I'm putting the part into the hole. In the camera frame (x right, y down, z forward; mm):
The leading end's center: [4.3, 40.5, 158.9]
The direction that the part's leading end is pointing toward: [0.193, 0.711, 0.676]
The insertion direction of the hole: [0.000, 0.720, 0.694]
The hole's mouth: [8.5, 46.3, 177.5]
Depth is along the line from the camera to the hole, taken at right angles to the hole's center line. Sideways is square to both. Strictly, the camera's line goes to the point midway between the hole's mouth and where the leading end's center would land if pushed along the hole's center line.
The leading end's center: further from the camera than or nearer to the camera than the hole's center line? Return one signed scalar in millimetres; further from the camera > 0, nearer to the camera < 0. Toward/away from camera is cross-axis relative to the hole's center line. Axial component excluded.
-10
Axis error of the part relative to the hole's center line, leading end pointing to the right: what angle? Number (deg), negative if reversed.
+11
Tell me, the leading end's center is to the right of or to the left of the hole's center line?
Left
